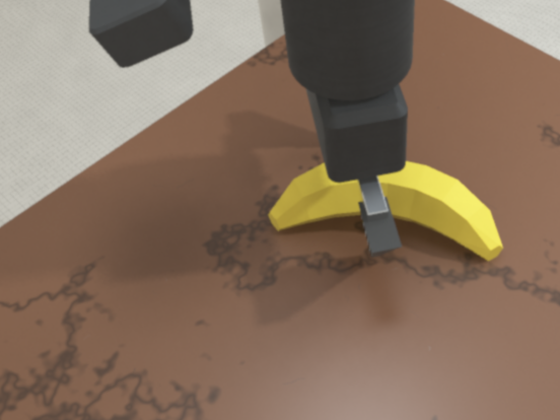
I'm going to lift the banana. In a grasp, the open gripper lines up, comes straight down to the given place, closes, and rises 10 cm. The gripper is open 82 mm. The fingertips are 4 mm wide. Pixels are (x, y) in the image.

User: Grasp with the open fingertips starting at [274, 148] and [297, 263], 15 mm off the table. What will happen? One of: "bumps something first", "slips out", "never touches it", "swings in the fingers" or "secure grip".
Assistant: slips out
